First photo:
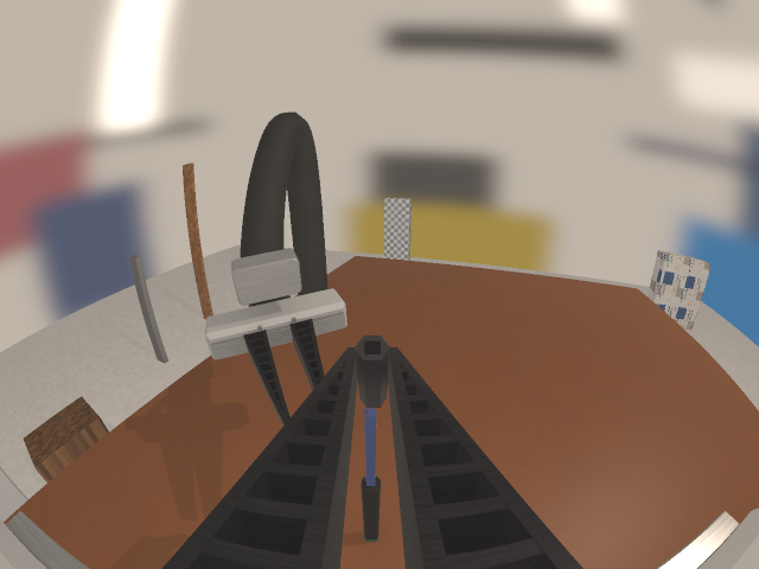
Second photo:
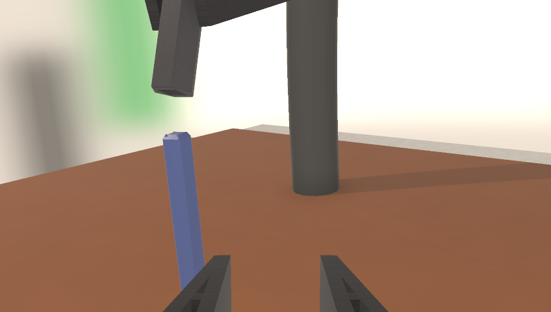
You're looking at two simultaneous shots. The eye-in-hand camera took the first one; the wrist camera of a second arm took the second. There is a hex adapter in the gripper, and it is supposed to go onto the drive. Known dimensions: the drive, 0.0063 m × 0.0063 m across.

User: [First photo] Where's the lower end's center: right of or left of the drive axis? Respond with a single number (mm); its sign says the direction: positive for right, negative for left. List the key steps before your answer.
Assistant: Lower end at [373, 397], drive at [370, 410]
Gap along the axis ≈ 12.0 mm
Pushed straight on, it lands at [373, 414]
Its miss has a component of 2.9 px right
Scale that way ≈ 1.87 px/mm
Offset = 2.9 / 1.87 = 1.6 mm
Final answer: 1.6
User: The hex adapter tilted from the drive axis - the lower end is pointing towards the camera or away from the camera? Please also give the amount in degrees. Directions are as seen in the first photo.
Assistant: Away, 22°
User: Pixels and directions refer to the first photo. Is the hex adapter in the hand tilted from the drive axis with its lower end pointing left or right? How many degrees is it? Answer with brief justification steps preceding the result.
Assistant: Lower end at [373, 397]
30 mm back along its center line: [372, 366]
If it were straight, that would be at [373, 348]
The difference has a component of 0.8 px left
At about 2.27 px/mm, that's 0.8 / 2.27 = 0.4 mm
Its top leans asin(0.4 / 30) = 1° that way, so its lower end points right
Final answer: Right, 1°
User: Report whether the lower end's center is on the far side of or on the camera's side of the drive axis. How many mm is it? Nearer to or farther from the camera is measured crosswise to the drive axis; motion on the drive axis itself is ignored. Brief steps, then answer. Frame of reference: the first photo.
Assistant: The first photo: lower end at [373, 397], drive at [370, 410]
The second photo: lower end at [172, 92], drive at [176, 133]
Let g be the gap along the axis, d the offset away from the first photo's camera, and s the offset to the right in the first photo
s ≈ 1.5 mm
In the first photo it looks 6.8 mm out along the axis: 0.72 g + 0.7 d = 6.8
In the second photo it looks 12.4 mm out along the axis: 0.98 g - 0.14 d + 0.1 s = 12.4
Solving: g = 12.1 mm, d = -2.7 mm
Final answer: Camera's side, 2.7 mm
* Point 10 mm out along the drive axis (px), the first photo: [370, 397]
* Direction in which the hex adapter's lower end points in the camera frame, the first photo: [0.01, 0.74, 0.68]
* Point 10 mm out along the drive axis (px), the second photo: [172, 100]
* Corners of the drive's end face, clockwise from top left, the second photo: [164, 134], [174, 131], [188, 131], [178, 135]
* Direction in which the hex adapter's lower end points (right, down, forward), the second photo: [-0.10, 0.99, -0.10]
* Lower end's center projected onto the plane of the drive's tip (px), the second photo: [177, 131]
